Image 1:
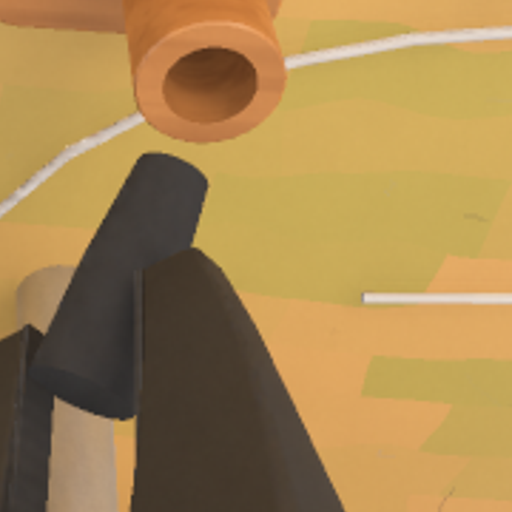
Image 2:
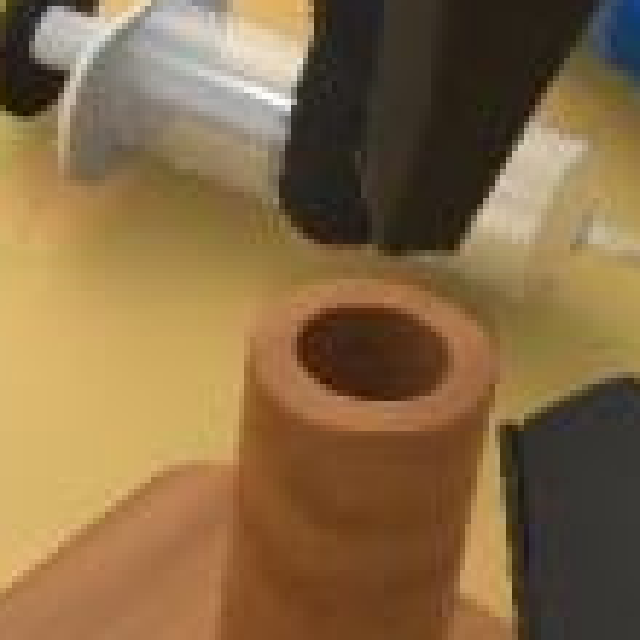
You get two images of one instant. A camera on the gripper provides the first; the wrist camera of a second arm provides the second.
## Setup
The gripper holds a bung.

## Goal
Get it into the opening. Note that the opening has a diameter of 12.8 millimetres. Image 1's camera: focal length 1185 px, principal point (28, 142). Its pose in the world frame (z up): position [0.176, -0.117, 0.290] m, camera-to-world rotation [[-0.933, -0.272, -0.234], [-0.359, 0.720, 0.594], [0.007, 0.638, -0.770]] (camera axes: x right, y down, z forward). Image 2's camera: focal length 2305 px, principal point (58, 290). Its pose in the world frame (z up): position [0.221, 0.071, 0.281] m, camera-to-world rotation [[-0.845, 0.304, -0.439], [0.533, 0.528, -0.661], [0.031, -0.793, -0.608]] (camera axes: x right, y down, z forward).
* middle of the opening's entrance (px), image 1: (210, 86)
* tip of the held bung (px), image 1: (172, 173)
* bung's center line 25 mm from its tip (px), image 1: (95, 358)
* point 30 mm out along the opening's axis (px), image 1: (243, 244)
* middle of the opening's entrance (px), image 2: (372, 351)
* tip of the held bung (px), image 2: (339, 192)
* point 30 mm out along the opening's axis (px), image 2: (419, 35)
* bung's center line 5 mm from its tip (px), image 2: (351, 165)
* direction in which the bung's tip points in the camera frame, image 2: [-0.07, 0.34, 0.94]
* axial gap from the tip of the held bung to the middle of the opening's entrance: 19.2 mm
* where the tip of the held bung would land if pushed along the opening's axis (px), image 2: (314, 389)
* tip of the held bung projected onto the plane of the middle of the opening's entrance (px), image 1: (157, 78)

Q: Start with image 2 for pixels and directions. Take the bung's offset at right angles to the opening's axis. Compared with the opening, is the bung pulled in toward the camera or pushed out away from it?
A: Pulled in

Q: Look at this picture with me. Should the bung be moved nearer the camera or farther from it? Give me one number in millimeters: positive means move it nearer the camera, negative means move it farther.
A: -5.8 mm

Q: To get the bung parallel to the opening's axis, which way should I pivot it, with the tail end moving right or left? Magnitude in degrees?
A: left, 8°

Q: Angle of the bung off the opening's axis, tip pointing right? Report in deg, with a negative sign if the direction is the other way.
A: -8

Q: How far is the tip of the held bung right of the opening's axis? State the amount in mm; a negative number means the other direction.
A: -4.3

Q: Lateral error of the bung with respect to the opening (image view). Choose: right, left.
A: Left

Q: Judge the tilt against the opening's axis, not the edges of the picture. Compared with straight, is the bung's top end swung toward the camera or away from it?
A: The top end is swung toward the camera.

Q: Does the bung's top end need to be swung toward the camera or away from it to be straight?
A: The top end needs to be swung away from the camera.

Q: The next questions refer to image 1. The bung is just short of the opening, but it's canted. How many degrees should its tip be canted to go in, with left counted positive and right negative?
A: +28°

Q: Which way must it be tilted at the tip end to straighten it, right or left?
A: left

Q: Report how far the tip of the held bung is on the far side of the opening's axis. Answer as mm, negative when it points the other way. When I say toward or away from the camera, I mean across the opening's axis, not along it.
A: -2.8
